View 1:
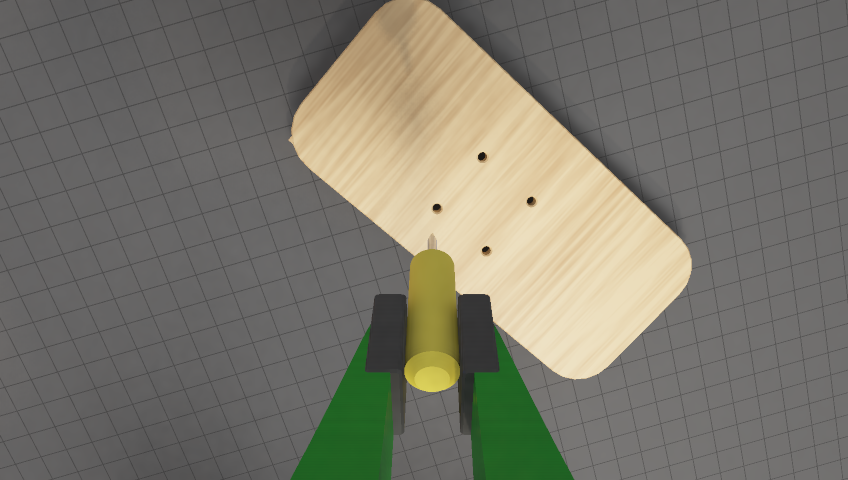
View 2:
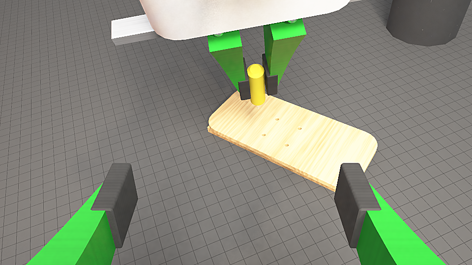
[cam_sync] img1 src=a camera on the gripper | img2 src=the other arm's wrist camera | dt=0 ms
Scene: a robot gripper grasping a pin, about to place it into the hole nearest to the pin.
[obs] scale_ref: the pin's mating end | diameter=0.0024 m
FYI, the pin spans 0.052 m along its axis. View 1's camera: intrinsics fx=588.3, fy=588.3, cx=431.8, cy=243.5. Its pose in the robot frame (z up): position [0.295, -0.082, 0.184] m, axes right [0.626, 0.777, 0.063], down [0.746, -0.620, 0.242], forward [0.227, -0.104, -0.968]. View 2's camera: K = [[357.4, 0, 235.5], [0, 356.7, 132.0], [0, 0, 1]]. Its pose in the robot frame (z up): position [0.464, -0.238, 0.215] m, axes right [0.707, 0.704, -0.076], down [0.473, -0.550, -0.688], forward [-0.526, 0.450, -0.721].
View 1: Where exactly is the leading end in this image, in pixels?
[432, 233]
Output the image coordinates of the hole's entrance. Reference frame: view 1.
[437, 208]
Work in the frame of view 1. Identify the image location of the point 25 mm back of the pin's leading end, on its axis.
[432, 291]
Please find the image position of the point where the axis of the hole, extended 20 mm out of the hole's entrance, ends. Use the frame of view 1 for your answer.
[442, 221]
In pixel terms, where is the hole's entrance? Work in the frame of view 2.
[263, 134]
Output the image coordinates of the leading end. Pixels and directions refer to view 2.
[258, 109]
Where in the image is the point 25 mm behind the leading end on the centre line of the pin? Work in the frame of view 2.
[257, 92]
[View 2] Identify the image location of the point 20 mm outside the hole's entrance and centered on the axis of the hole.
[263, 116]
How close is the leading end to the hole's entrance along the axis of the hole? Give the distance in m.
0.0293 m
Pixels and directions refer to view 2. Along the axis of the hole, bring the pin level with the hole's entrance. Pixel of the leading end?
[259, 136]
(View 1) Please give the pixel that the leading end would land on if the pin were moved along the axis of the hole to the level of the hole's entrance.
[426, 212]
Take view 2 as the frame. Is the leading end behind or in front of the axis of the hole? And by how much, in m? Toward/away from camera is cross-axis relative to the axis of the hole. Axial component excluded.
0.0016 m in front
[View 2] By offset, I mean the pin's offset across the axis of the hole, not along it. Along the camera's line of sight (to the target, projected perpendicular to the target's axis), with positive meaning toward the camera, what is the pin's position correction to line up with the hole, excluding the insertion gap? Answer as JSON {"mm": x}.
{"mm": -1.6}
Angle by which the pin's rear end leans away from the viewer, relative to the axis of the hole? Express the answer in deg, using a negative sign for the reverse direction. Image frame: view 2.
-19
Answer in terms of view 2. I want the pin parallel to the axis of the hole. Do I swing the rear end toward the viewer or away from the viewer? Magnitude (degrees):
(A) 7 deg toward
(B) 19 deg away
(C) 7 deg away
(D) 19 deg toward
B
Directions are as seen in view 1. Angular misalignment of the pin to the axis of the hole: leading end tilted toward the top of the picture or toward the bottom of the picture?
Up
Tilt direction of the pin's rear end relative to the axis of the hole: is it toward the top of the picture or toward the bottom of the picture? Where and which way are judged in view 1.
Down
